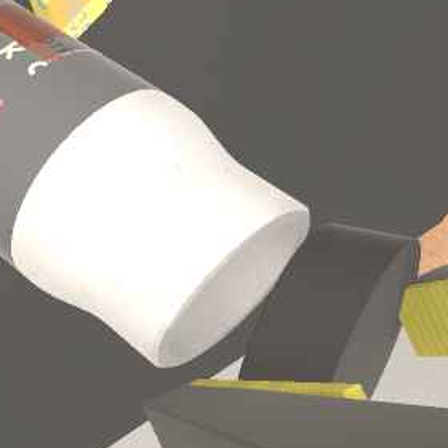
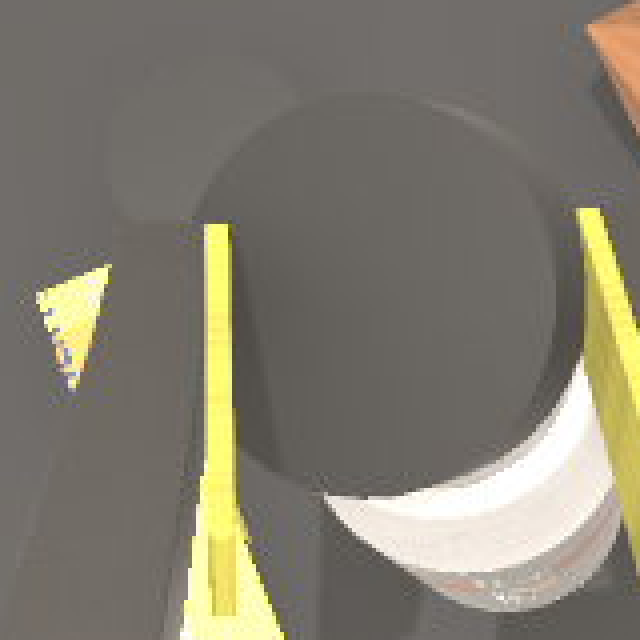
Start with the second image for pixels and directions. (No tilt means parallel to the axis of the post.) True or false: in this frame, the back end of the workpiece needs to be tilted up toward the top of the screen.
True
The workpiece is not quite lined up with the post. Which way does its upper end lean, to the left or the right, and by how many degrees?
To the left, 16°
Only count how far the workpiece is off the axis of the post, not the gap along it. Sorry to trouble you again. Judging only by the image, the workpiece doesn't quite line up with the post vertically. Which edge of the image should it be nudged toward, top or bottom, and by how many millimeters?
Bottom, 5 mm
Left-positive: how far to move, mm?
-2 mm
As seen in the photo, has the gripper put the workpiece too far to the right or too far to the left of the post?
It has put it too far to the left.
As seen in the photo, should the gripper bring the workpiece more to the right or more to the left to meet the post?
It should bring it more to the right.
